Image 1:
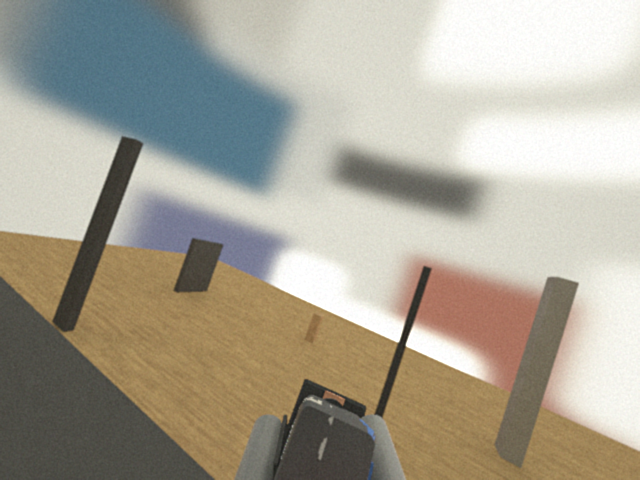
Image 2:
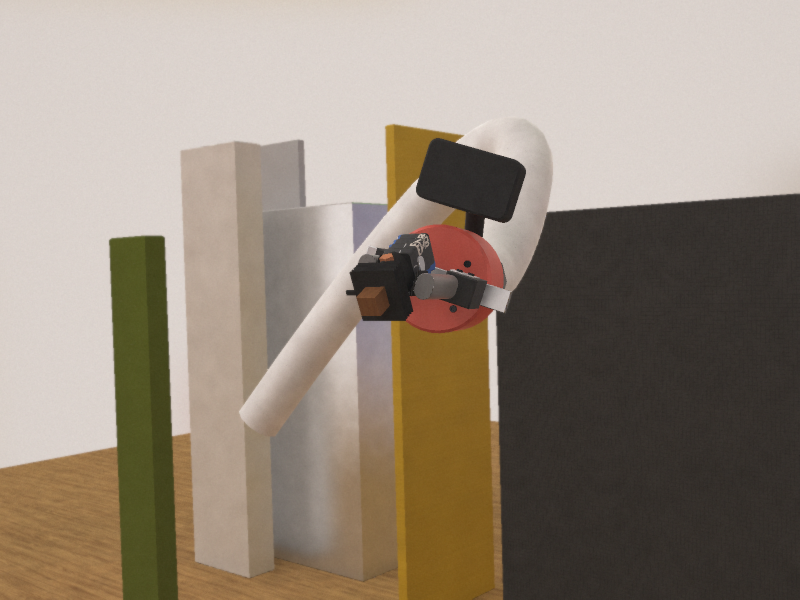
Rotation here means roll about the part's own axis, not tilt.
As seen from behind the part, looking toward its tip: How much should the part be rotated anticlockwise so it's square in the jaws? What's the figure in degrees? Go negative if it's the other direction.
21
